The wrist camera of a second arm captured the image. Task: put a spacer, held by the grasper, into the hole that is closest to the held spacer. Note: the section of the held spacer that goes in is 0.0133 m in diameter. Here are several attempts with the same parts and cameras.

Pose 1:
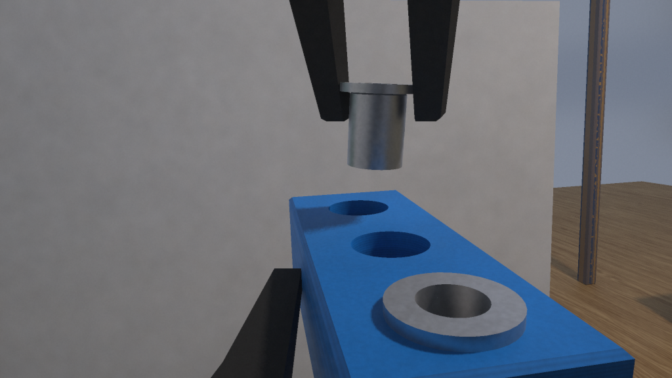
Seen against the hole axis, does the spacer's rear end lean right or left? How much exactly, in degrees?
3.7° right
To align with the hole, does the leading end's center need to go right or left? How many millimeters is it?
4 mm left
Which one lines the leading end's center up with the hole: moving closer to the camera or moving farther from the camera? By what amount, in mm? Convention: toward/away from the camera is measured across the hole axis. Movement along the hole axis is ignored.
3 mm farther
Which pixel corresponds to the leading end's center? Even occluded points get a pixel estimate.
[374, 164]
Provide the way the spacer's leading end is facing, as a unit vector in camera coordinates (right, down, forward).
[-0.03, 0.97, 0.25]

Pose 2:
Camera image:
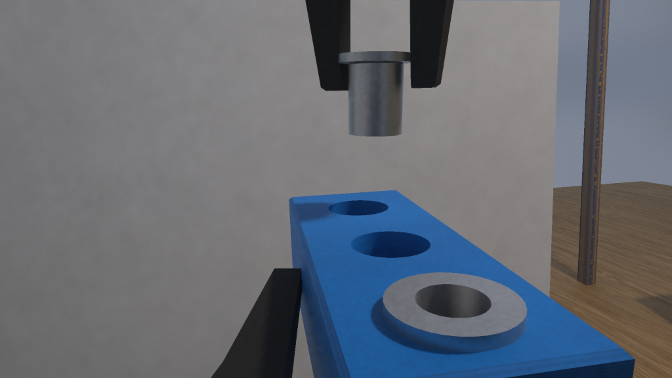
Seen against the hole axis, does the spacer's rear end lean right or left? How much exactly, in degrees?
1.4° right
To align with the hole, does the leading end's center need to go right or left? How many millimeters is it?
5 mm left
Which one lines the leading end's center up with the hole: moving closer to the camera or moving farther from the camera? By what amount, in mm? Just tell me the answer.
3 mm closer
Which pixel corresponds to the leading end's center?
[375, 133]
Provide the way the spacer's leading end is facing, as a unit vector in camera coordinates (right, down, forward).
[0.01, 0.97, 0.23]

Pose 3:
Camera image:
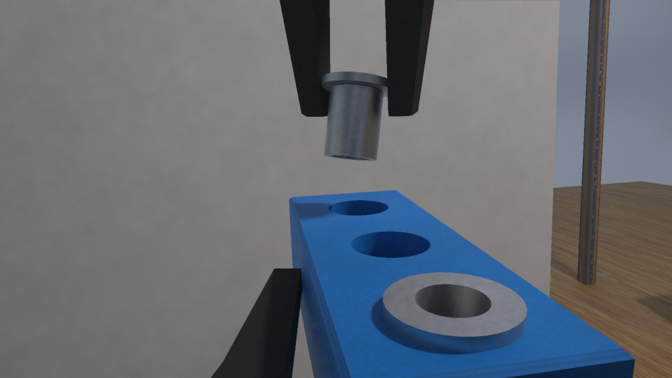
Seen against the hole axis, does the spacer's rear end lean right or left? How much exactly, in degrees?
7.2° right
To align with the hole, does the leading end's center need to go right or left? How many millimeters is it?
2 mm right
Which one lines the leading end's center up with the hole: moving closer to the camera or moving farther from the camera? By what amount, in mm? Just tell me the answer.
1 mm closer
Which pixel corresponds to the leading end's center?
[350, 157]
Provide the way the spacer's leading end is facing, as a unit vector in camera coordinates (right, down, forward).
[-0.10, 0.99, 0.01]

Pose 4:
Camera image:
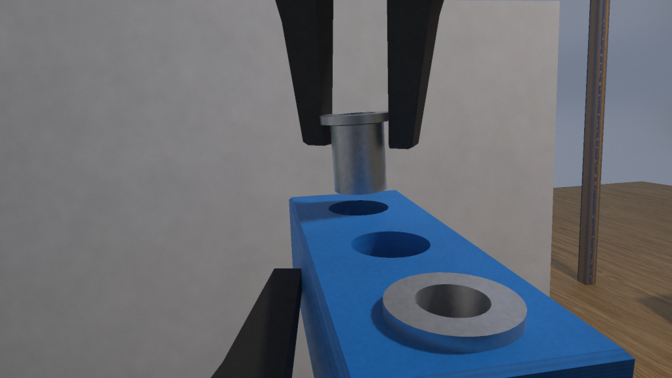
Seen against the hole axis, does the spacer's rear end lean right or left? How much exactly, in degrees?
2.2° left
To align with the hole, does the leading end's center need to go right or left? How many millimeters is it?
1 mm left
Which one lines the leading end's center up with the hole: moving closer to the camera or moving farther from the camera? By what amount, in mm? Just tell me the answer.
2 mm closer
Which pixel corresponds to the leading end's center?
[360, 188]
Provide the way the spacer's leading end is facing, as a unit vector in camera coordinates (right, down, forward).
[0.07, 0.97, 0.22]

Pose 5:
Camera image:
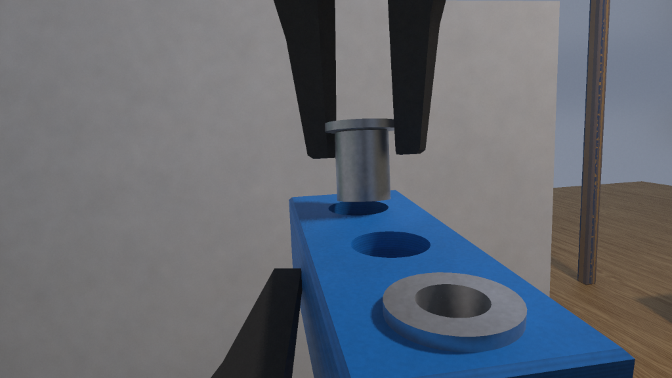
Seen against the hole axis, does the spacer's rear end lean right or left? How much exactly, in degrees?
0.9° left
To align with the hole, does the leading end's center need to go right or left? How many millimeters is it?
1 mm left
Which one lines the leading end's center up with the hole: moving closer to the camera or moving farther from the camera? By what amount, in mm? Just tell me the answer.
1 mm farther
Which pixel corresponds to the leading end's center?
[363, 199]
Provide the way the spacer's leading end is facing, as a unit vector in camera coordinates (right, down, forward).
[0.04, 1.00, 0.06]

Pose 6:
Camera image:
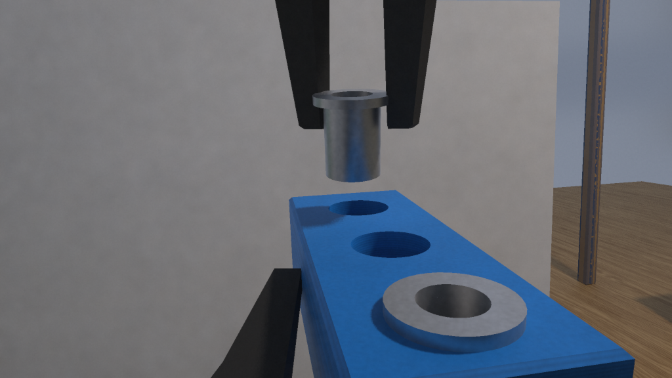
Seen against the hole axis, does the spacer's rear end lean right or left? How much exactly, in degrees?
0.4° right
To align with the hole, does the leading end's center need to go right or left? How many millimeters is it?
1 mm right
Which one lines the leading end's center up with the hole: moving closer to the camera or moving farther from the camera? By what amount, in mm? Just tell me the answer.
3 mm farther
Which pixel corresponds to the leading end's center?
[353, 173]
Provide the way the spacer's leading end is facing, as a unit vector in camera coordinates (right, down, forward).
[0.03, 0.94, 0.35]

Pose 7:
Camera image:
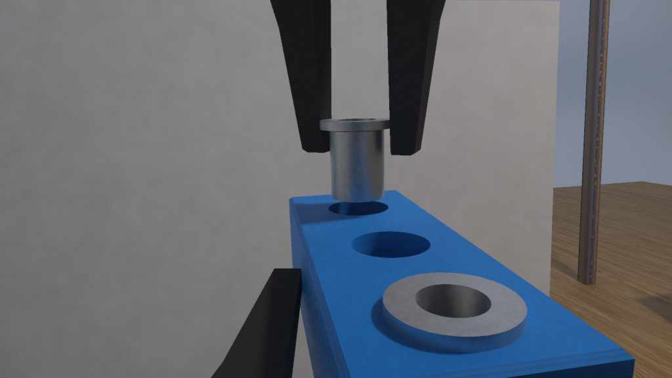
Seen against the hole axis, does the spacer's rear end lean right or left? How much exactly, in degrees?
0.0°
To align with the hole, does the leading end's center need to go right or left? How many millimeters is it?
0 mm
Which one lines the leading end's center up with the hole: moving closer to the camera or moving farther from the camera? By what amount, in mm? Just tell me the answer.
0 mm
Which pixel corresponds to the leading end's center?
[358, 196]
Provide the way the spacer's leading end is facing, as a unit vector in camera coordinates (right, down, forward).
[0.03, 0.98, 0.22]

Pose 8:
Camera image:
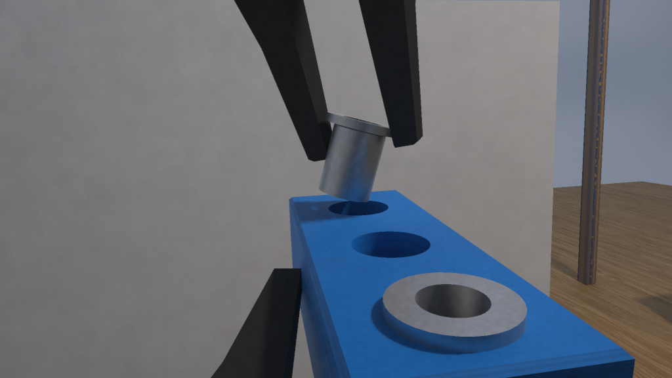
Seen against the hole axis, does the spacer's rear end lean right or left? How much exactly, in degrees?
15.7° right
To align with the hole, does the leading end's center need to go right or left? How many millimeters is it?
4 mm right
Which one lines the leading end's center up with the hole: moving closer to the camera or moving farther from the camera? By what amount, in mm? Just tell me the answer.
2 mm closer
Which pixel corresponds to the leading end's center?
[343, 193]
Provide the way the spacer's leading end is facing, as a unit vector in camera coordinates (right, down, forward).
[-0.24, 0.95, 0.20]
